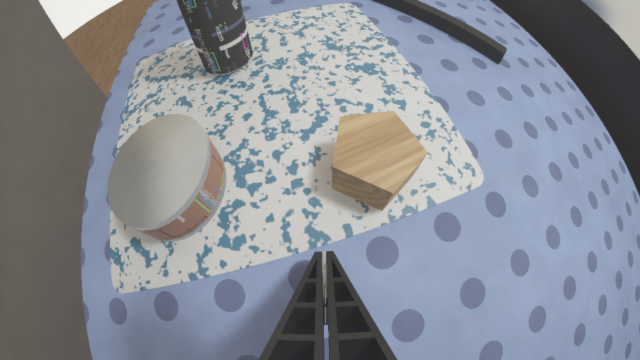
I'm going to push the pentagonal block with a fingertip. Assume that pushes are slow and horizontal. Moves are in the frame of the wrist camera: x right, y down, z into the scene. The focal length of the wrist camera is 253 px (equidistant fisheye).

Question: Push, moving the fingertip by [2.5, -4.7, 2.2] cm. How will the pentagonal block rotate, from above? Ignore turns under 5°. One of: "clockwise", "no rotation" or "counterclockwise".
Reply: no rotation

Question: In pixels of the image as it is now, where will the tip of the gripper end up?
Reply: [364, 178]

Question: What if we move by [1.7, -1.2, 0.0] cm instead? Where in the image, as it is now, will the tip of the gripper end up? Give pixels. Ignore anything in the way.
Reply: [356, 243]
